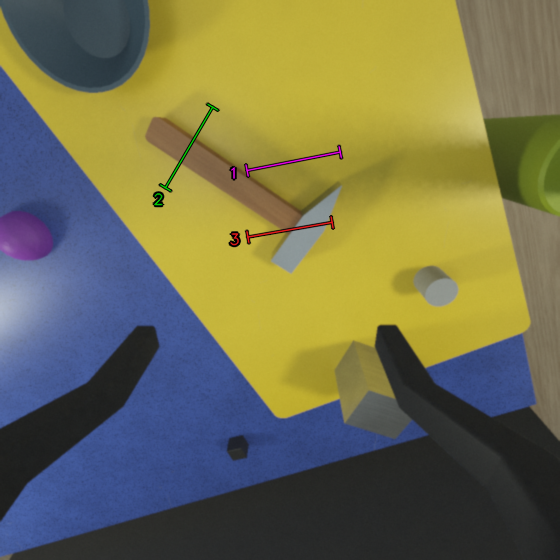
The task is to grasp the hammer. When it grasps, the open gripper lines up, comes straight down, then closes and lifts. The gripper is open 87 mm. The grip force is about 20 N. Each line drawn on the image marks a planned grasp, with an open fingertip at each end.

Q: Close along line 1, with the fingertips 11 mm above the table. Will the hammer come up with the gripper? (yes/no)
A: no
